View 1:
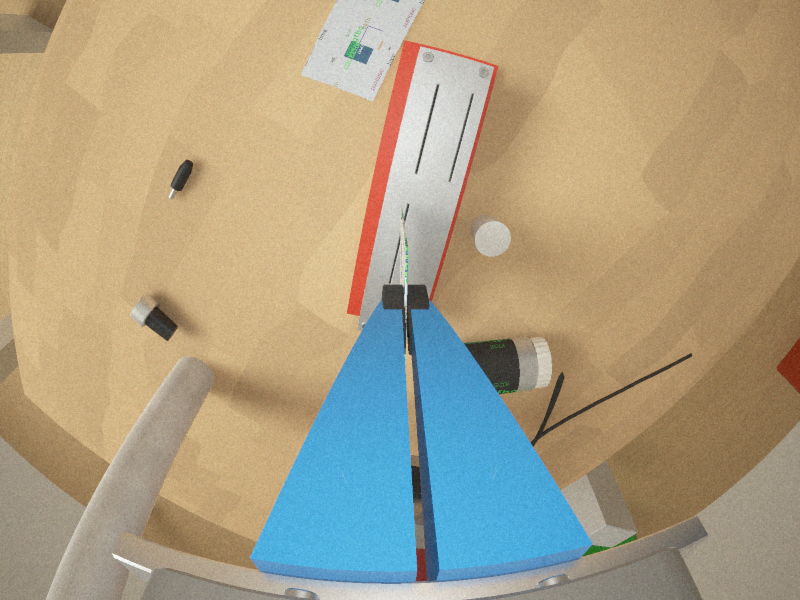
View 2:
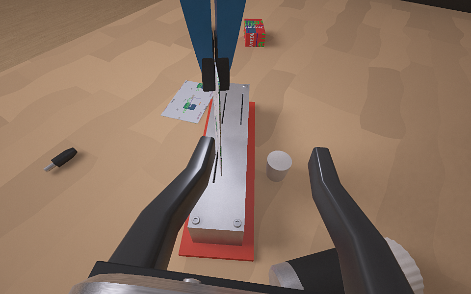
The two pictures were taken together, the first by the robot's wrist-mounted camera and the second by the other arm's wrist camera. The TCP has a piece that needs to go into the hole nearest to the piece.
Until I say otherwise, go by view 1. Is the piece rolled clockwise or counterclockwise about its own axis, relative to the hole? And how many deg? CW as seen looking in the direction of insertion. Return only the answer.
counterclockwise, 12°
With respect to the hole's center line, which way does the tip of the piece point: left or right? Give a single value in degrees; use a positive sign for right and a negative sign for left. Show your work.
Tip at x=400, y=250
50 mm back along its center line: x=403, y=281
If it were straight, that would be at x=401, y=287
The difference has a component of 1.4 px right
At about 2.14 px/mm, that's 1.4 / 2.14 = 0.7 mm
Its tail end leans asin(0.7 / 50) = 1° that way, so its tip points left
So: -1
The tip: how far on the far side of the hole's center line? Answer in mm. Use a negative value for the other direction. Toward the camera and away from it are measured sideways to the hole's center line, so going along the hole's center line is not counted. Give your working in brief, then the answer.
View 1: tip at x=400, y=250, hole at x=398, y=245
View 2: tip at x=218, y=152, hole at x=217, y=157
Let g be the gap along the axis, d the offset away from view 1's camera, and s the offset to the right in view 1
s ≈ 1.3 mm
In view 1 it looks 3.0 mm out along the axis: 0.34 g + 0.94 d - 0.01 s = 3.0
In view 2 it looks 4.8 mm out along the axis: 0.6 g - 0.8 d + 0.06 s = 4.8
Solving: g = 8.2 mm, d = 0.2 mm
So: +0.2
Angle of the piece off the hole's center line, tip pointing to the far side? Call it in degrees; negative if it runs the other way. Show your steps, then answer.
If it were straight, the piece would be seen about 20° from end-on
It's seen about 17° from end-on
Its tail end leans 20 - 17 = 3° to the near side, so its tip points to the far side
So: +3
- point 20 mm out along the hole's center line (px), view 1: x=398, y=257
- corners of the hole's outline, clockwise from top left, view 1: x=407, y=205, x=409, y=206, x=390, y=282, x=389, y=282
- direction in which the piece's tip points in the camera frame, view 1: [-0.02, -0.42, 0.91]
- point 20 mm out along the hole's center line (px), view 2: x=216, y=143
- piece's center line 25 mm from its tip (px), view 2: x=217, y=132
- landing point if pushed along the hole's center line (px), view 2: x=218, y=157
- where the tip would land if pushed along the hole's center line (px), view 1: x=400, y=246
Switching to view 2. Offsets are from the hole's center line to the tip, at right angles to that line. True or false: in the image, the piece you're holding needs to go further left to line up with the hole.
True
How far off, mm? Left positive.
-1.3 mm
